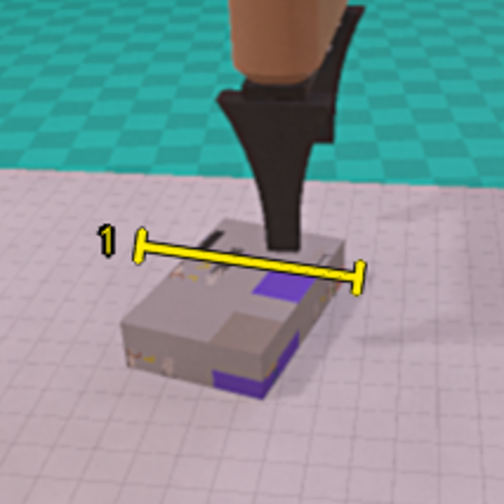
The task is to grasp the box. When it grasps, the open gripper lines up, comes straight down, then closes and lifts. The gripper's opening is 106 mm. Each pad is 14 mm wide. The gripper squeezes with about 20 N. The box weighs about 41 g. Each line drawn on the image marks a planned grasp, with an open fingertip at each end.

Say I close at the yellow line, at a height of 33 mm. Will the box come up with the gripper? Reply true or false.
false
